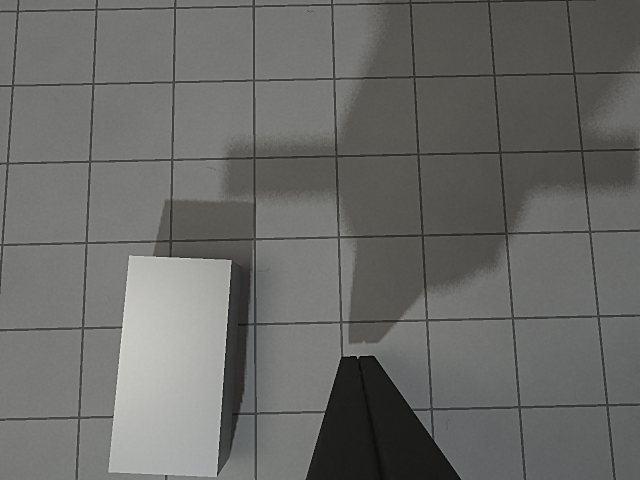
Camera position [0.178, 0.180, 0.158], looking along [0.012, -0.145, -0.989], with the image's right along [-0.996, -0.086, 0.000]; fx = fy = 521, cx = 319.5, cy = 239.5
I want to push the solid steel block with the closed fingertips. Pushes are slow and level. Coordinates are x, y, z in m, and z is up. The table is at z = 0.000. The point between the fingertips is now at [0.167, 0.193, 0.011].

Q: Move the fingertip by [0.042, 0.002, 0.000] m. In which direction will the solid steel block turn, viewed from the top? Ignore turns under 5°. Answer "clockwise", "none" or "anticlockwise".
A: none

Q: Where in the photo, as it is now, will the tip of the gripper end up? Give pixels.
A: [203, 362]

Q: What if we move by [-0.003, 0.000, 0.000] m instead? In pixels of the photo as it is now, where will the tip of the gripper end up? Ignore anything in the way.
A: [369, 369]

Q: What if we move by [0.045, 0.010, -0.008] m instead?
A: [195, 387]
